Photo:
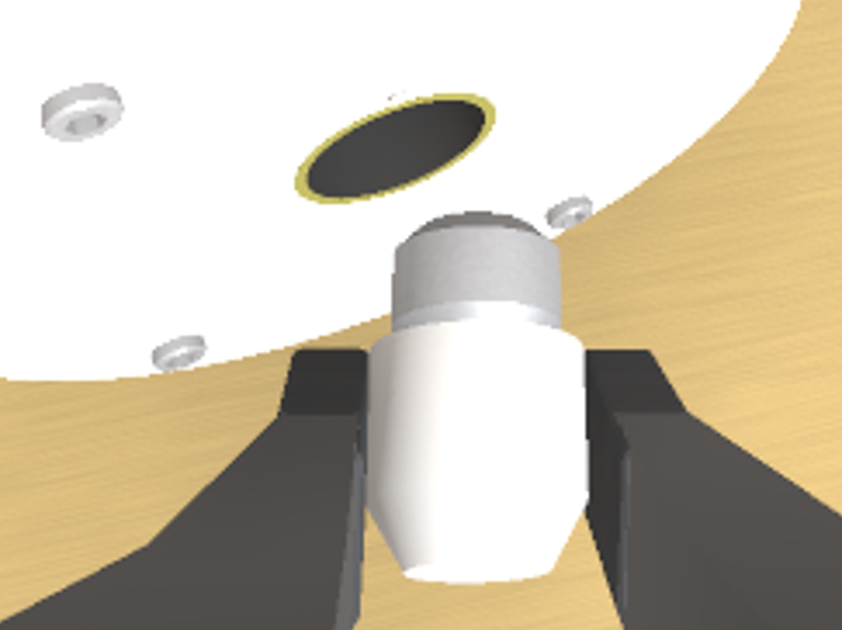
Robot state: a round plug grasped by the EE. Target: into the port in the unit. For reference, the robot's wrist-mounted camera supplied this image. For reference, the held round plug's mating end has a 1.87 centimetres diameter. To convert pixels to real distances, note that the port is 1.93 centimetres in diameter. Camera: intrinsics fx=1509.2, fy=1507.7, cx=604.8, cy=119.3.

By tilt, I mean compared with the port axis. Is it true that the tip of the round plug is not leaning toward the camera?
Yes

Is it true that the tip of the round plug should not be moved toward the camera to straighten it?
No

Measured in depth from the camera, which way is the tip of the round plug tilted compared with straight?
Away from the camera

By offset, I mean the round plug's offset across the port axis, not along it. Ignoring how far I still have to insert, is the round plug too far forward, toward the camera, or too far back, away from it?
It's too far back.

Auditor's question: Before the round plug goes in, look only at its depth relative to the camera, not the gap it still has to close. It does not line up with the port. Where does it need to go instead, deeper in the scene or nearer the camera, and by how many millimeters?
Nearer the camera, 20 mm

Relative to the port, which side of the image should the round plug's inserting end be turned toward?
Left

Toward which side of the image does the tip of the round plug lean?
Right

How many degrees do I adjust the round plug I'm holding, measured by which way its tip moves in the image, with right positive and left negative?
-21.2°

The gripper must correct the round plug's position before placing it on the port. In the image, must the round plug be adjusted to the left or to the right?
To the left

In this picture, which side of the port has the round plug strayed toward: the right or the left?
It has strayed toward the right.

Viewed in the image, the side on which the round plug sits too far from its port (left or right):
Right
